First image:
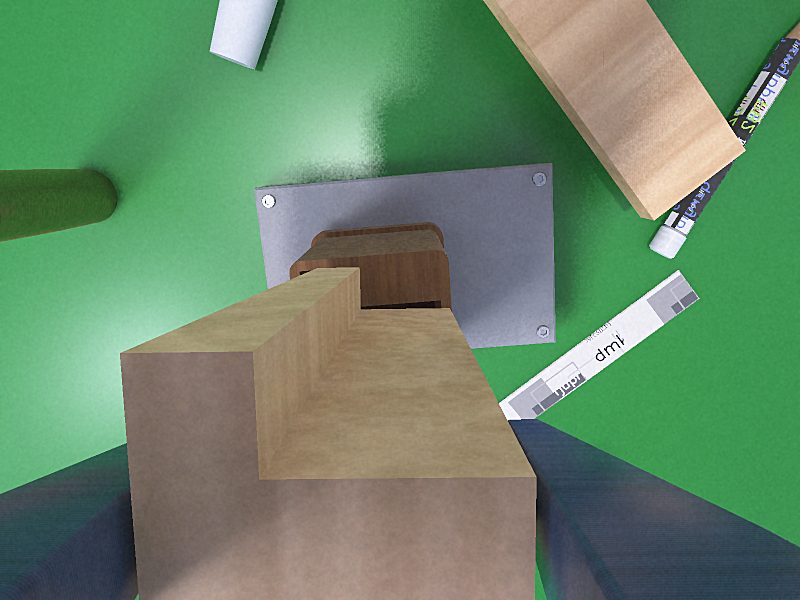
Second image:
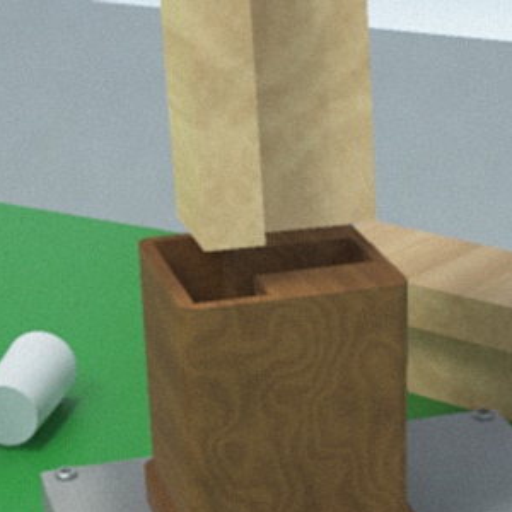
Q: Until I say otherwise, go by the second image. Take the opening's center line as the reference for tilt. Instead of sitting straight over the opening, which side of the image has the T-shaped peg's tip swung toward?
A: Right

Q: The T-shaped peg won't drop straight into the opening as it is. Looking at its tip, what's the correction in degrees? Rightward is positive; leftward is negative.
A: -2°

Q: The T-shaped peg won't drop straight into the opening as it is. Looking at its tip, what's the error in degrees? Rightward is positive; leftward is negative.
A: +2°

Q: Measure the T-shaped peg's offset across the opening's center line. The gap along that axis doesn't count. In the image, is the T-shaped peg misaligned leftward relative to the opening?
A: No

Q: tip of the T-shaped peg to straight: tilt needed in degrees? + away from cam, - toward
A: +6°

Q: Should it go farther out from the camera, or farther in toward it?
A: Farther in toward the camera, 3 mm.

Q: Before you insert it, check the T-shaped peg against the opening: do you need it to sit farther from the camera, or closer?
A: Closer
